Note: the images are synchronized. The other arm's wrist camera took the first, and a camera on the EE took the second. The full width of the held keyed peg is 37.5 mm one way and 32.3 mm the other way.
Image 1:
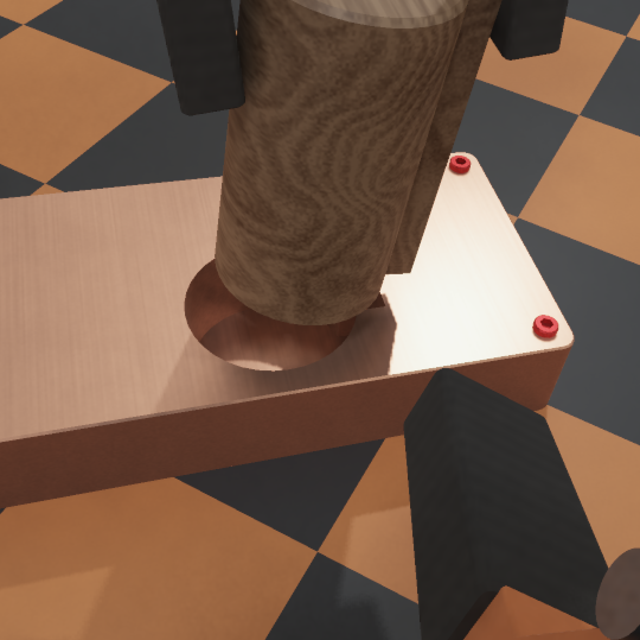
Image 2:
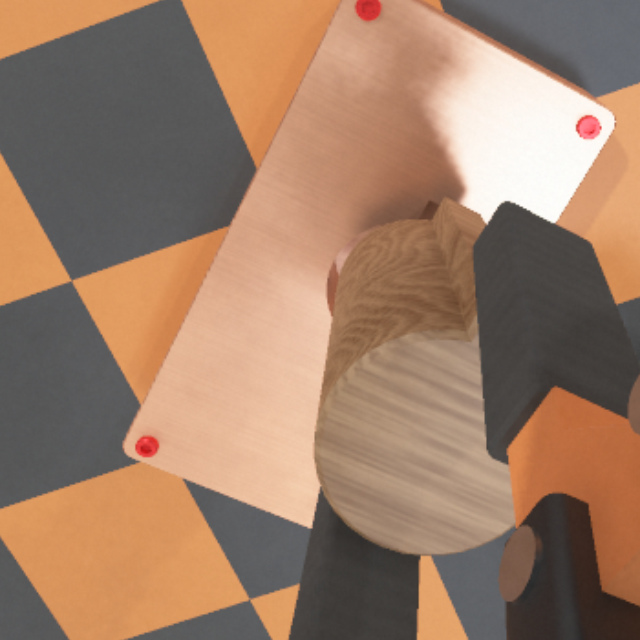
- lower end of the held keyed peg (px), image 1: (299, 266)
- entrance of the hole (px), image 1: (271, 303)
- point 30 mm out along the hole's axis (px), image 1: (272, 184)
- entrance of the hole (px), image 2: (402, 292)
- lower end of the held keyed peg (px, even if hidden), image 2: (414, 292)
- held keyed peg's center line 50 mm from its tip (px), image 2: (433, 413)
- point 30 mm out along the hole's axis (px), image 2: (400, 365)
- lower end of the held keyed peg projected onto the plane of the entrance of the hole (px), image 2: (414, 273)
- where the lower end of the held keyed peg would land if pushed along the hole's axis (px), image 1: (298, 299)

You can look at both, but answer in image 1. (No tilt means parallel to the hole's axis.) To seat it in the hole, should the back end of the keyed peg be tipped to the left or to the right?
left

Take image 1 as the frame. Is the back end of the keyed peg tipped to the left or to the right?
right

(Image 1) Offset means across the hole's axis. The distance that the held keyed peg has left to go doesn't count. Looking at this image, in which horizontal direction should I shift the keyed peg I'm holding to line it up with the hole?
To the left.

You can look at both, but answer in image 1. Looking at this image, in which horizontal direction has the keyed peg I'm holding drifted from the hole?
To the right.

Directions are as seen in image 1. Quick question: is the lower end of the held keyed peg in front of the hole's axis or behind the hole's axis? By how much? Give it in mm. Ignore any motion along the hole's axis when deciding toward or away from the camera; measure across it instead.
behind, 1.1 mm

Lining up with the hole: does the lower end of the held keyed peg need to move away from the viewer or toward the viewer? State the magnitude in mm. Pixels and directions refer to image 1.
toward, 1.1 mm

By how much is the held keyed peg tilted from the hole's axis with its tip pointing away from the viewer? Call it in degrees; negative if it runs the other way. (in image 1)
-2

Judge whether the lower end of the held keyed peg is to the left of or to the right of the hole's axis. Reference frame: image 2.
right

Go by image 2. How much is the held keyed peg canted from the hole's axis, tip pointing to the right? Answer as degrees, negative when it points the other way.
-3

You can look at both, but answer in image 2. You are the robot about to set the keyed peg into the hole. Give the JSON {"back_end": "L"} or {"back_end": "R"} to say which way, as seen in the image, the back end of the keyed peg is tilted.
{"back_end": "R"}
